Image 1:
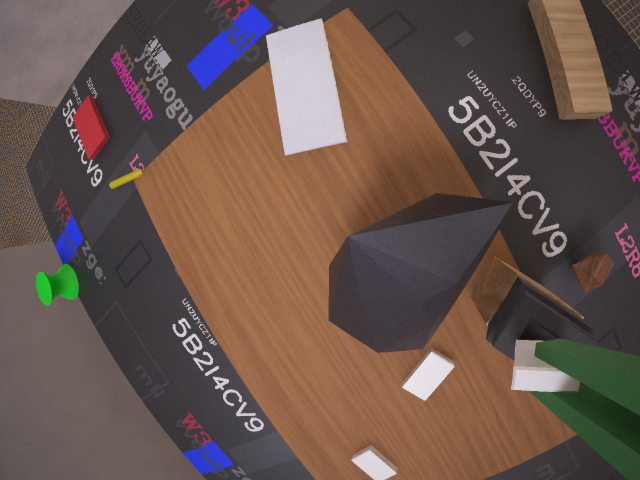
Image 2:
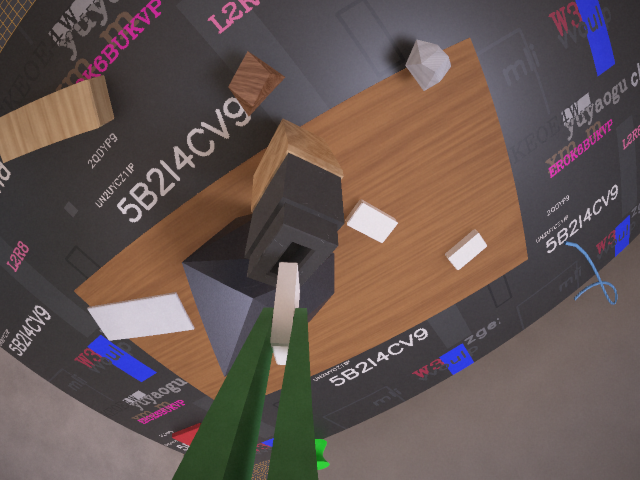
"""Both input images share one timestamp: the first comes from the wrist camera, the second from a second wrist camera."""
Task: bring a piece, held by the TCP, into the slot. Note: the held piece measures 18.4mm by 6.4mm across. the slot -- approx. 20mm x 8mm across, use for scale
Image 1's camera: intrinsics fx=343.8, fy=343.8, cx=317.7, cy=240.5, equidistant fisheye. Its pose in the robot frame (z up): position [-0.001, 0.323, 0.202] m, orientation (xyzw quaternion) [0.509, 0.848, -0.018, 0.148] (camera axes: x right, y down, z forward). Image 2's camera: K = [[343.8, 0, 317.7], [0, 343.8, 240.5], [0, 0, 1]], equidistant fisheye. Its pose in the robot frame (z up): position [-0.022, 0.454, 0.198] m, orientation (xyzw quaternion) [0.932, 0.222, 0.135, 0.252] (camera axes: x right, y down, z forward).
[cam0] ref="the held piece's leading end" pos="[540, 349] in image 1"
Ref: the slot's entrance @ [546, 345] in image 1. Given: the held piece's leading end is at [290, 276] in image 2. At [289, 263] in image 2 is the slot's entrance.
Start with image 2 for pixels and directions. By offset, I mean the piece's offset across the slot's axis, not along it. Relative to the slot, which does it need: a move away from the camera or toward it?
toward
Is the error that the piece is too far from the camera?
Yes
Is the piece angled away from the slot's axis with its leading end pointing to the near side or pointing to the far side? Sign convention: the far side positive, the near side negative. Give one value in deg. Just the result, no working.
-3
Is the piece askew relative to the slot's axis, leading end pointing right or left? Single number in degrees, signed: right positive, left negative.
1
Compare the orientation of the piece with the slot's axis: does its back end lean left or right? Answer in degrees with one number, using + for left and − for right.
1
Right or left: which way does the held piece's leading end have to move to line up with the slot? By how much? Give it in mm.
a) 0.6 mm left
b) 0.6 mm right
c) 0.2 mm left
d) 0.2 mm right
a
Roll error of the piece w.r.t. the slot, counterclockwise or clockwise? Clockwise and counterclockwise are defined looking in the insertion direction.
counterclockwise
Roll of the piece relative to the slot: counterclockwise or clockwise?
counterclockwise
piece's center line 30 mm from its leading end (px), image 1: [546, 378]
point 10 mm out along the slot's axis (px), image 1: [550, 353]
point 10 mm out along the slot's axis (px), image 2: [288, 284]
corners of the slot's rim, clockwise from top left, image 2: [292, 243], [311, 251], [287, 280], [269, 273]
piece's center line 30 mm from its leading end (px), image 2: [283, 350]
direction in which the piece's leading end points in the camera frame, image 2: [0.03, -0.76, 0.65]
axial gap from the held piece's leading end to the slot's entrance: 4.1 mm
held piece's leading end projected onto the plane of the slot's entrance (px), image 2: [290, 267]
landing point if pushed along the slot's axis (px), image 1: [539, 346]
